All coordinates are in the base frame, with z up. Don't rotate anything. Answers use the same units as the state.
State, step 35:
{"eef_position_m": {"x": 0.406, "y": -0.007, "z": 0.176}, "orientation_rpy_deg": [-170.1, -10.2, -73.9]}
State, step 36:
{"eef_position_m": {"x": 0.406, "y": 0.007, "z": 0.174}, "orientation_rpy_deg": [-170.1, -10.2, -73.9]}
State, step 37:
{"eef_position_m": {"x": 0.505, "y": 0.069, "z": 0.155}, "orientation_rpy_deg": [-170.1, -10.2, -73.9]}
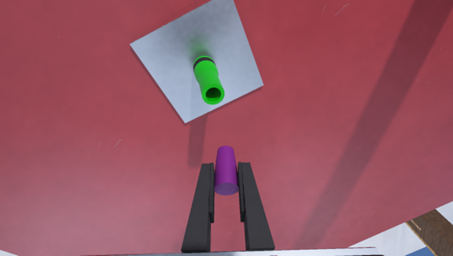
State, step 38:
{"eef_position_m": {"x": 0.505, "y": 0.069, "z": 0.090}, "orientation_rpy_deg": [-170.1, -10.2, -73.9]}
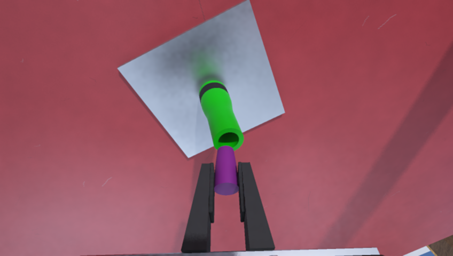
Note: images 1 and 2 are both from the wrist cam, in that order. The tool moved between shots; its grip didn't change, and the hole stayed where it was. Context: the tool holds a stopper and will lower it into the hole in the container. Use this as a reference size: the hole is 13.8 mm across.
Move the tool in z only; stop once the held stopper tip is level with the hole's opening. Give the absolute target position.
{"x": 0.505, "y": 0.069, "z": 0.086}
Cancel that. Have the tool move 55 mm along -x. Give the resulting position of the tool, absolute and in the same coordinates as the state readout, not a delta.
{"x": 0.450, "y": 0.069, "z": 0.090}
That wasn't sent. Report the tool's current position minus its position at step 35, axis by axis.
{"x": 0.099, "y": 0.076, "z": -0.086}
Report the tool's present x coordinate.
0.505
